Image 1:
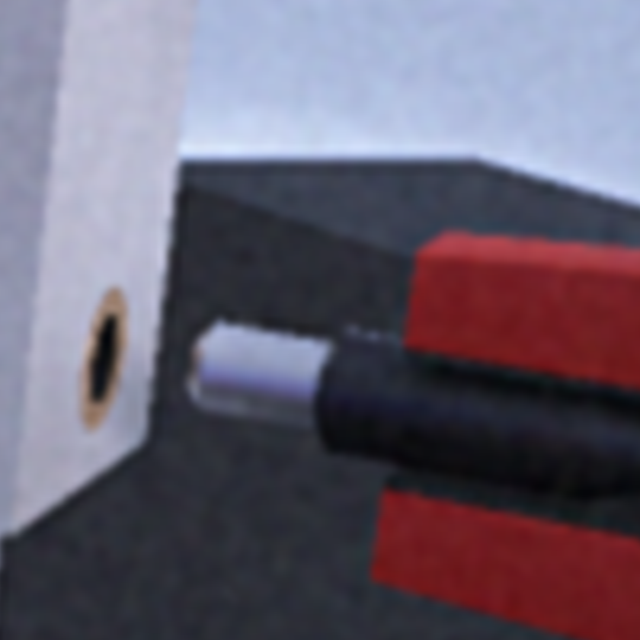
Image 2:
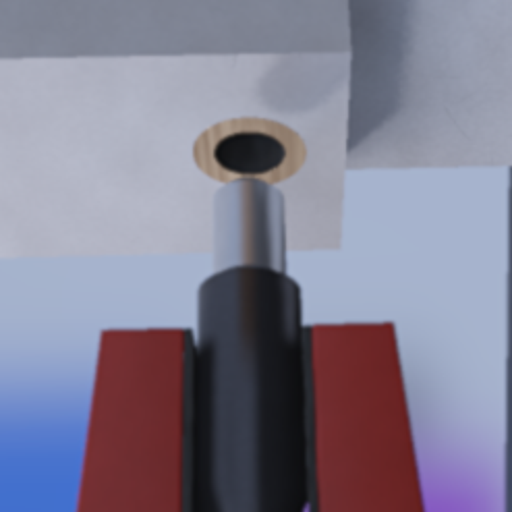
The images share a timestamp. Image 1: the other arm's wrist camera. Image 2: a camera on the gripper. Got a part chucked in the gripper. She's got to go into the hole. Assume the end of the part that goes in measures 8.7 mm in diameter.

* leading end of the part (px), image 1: (199, 365)
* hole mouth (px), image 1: (104, 358)
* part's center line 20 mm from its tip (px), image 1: (398, 402)
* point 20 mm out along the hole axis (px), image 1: (302, 395)
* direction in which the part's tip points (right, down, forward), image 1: [-0.95, -0.19, 0.26]
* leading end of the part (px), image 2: (248, 192)
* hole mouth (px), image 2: (249, 153)
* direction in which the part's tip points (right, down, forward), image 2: [-0.04, -0.92, 0.39]
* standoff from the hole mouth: 9 mm
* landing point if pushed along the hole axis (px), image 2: (247, 134)
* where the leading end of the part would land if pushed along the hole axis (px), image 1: (116, 350)
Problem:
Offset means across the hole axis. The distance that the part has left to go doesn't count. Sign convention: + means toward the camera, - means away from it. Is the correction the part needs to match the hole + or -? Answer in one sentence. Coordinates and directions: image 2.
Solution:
The correction is -.
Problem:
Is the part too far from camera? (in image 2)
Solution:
No
